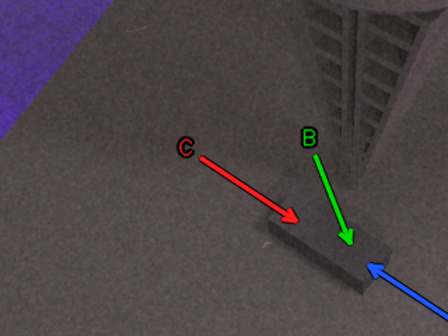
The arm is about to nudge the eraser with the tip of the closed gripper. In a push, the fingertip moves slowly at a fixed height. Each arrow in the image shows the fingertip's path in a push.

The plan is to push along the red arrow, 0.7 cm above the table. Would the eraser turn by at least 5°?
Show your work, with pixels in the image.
The push goes from (201, 158) to (295, 220).
In the image, it goes mostly right.
The center of mass is at (328, 240).
The push's line passes through the center of mass.
Pushing right, through the center of mass, slides it with almost no turn.
Answer: No
